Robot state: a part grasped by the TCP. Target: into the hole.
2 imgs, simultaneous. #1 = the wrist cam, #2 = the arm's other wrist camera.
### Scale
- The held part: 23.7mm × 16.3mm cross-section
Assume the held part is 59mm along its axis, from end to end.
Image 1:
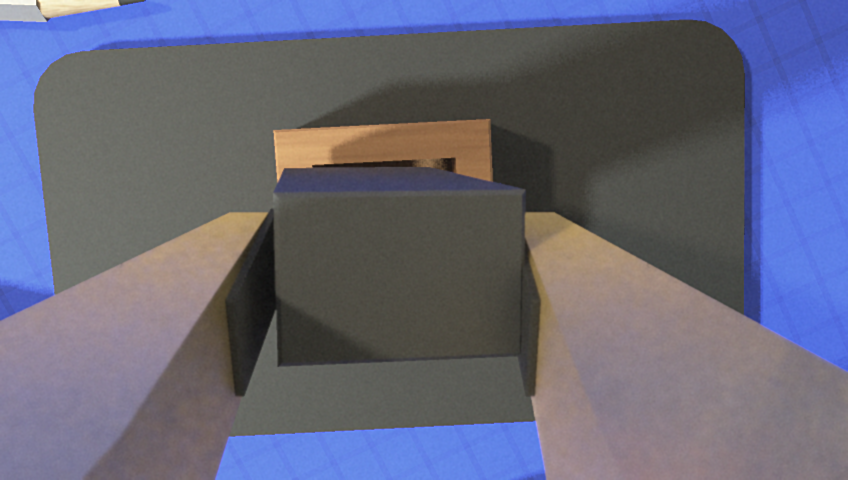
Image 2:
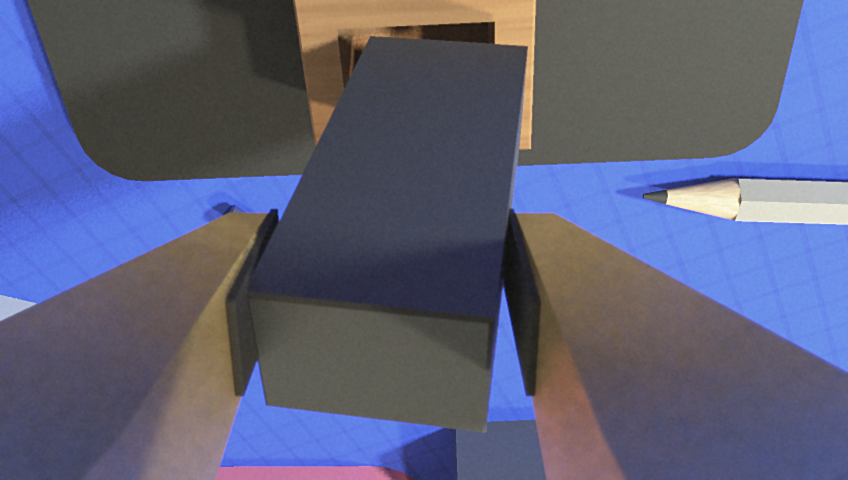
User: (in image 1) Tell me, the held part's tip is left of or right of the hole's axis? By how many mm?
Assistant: left, 5 mm
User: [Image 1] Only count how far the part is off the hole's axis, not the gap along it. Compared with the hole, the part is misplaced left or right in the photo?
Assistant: Left
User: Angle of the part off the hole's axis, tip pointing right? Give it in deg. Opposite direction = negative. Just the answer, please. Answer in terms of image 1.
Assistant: -9
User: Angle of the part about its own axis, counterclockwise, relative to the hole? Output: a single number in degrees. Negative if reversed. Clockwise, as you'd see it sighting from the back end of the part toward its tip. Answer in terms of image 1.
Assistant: -3
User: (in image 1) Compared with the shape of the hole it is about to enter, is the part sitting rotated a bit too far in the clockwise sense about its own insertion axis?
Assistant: Yes
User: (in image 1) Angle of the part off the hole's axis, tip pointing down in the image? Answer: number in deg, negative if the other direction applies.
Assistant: 1
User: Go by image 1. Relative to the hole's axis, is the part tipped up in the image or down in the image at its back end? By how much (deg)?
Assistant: up, 1°
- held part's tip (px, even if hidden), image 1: (357, 216)
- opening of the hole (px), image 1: (386, 211)
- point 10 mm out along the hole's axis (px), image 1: (384, 217)
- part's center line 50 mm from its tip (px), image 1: (392, 262)
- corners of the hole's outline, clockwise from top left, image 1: (312, 164), (455, 157), (460, 256), (319, 263)
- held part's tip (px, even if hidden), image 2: (447, 88)
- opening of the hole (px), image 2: (418, 76)
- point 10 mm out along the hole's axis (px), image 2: (418, 105)
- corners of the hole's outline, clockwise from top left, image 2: (336, 29), (495, 21), (494, 119), (348, 126)
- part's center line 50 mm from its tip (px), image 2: (387, 304)
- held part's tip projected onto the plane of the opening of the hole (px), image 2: (447, 74)
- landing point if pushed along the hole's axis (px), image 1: (360, 213)
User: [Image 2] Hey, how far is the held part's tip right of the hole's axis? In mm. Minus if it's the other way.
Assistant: 5
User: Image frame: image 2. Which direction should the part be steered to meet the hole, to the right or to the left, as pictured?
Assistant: It should be steered to the left.
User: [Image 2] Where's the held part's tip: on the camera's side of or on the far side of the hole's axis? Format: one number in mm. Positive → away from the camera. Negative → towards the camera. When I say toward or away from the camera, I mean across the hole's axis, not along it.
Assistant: 0
